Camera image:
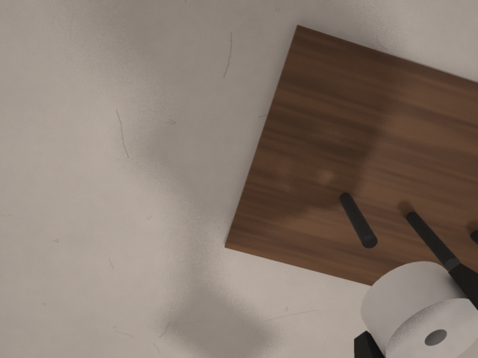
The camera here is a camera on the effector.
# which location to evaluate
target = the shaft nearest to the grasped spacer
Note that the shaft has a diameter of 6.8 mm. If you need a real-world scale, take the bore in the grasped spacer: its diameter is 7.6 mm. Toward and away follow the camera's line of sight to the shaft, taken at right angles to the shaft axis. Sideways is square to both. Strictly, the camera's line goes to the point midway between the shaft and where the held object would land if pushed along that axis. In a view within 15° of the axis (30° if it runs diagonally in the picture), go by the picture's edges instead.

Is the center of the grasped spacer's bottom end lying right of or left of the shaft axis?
right
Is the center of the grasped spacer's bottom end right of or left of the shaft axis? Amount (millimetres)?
right, 1 mm
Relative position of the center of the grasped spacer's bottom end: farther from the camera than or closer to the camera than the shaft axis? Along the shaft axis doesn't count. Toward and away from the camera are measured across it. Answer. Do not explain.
farther
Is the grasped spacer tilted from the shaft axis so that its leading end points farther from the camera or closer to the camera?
closer
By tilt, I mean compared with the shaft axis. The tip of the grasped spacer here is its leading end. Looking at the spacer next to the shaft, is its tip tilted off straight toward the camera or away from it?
Its tip is tilted off toward the camera.
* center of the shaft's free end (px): (369, 241)
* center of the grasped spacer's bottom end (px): (404, 297)
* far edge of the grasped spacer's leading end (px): (417, 322)
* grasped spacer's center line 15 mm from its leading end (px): (432, 333)
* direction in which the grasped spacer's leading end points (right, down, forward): [-0.19, -0.47, 0.86]
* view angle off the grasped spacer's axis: 57 degrees
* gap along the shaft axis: 34 mm
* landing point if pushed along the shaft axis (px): (374, 245)
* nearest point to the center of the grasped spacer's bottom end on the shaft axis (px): (399, 293)
